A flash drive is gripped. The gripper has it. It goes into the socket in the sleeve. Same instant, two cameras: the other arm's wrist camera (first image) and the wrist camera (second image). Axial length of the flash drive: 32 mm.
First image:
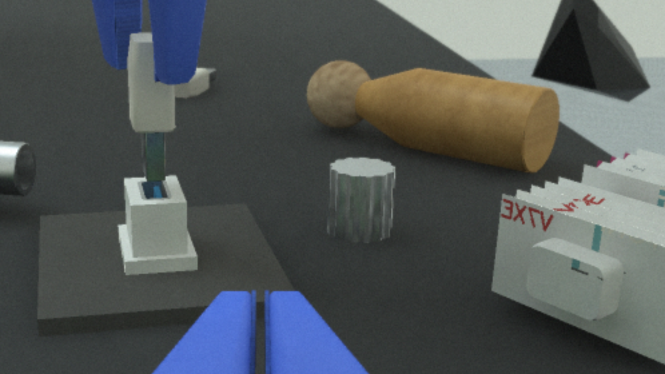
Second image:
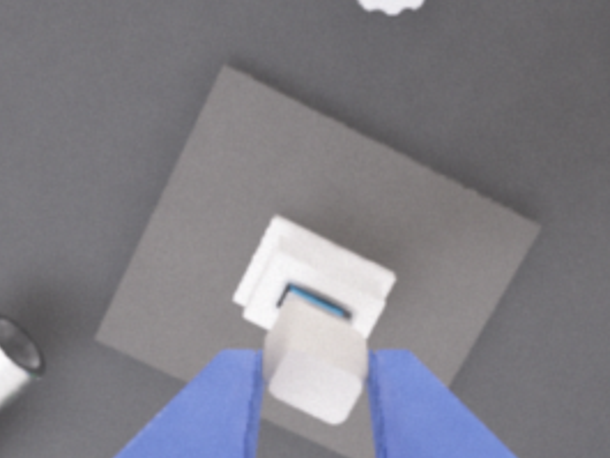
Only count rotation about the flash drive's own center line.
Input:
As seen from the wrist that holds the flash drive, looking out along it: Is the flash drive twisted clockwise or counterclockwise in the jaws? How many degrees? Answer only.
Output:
clockwise, 27°
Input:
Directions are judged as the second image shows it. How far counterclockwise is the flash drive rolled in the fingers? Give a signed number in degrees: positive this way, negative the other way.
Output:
-27
